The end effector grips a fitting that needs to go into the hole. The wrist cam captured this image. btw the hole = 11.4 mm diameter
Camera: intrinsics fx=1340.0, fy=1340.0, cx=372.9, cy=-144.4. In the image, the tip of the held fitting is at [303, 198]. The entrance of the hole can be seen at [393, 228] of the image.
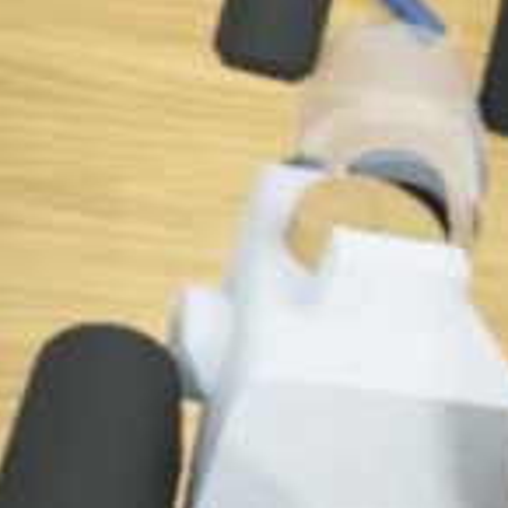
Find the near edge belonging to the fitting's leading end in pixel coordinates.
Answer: [301, 156]
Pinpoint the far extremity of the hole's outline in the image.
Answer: [393, 274]
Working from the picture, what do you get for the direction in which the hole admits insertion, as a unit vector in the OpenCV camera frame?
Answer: [-0.03, -0.40, 0.91]
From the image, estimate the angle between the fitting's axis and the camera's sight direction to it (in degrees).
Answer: 38
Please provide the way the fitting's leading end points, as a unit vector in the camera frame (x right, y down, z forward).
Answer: [-0.15, -0.39, 0.91]
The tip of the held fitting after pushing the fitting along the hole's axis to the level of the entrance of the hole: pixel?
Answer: [304, 169]
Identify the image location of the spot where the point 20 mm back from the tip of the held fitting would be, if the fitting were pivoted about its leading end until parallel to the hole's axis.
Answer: [298, 360]
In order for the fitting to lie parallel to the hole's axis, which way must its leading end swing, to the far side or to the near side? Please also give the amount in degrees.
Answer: 1° to the near side
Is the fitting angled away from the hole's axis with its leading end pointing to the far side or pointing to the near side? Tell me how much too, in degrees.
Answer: 1° to the far side
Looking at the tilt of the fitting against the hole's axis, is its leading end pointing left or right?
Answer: Left
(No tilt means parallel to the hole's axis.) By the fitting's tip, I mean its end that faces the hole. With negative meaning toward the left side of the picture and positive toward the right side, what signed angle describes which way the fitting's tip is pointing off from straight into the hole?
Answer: -7°
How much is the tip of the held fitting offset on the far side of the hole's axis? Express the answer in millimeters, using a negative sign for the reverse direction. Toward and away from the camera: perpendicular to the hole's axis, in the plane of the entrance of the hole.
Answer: -7
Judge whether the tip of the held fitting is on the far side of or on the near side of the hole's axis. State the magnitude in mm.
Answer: 7 mm to the near side
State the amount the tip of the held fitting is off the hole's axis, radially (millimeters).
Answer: 11
